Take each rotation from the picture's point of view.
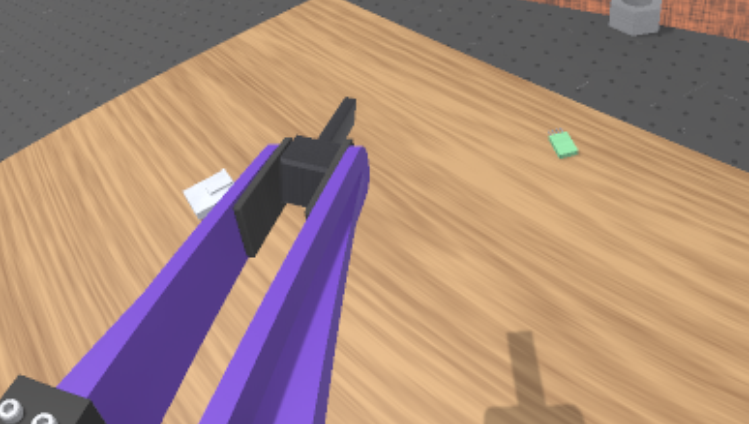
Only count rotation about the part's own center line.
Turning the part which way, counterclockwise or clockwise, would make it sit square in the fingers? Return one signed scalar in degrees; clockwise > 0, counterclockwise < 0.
-12
